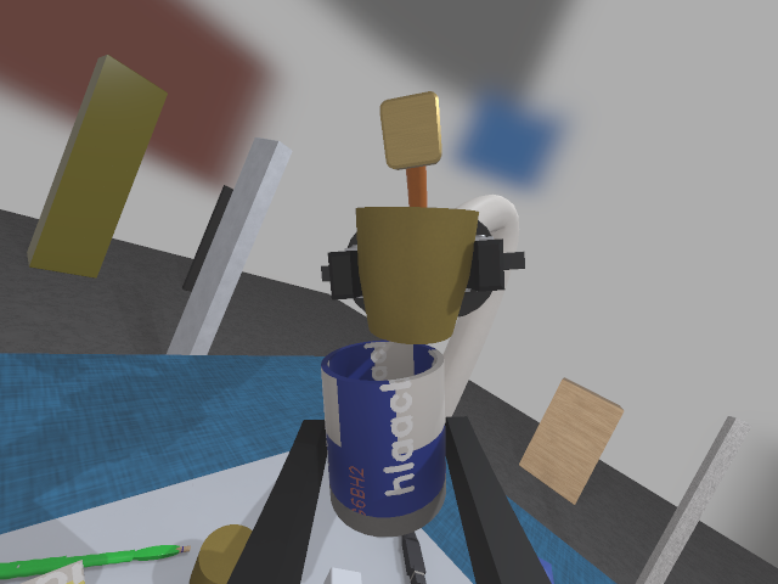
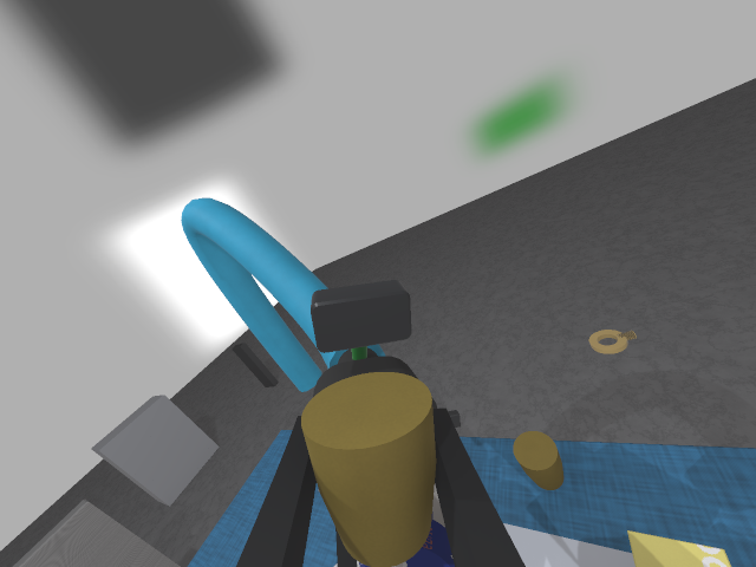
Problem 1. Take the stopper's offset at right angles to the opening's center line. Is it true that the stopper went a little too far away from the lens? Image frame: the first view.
Yes

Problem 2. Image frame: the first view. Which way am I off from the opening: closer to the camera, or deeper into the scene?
Deeper into the scene.

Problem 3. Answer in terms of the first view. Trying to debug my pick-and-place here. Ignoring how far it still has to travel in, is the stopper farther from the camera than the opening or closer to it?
Farther

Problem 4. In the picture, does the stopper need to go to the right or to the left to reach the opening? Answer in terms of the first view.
It needs to go to the left.

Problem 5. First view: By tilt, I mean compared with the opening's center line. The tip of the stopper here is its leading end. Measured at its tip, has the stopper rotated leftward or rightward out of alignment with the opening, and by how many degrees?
Leftward, 4°

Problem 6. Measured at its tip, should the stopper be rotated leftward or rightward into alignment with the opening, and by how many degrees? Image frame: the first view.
Rightward, 4°

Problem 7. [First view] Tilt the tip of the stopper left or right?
Right

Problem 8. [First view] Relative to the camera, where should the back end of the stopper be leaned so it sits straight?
Away from the camera
